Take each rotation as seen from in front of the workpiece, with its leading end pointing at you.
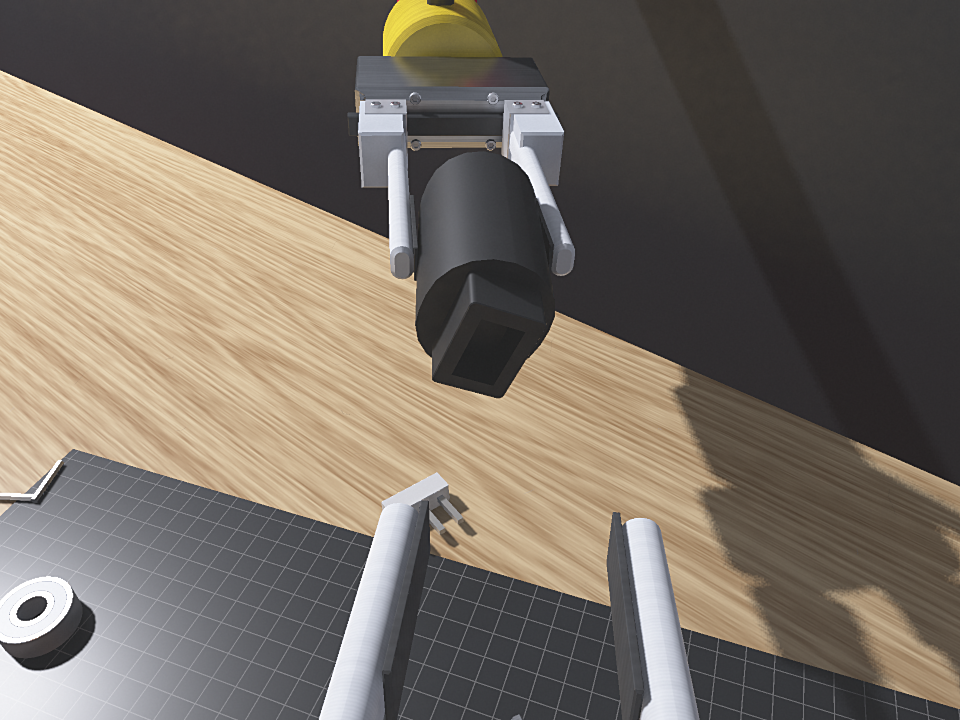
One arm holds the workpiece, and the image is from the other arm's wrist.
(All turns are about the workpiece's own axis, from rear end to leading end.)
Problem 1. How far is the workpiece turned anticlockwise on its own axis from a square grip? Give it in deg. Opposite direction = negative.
-20
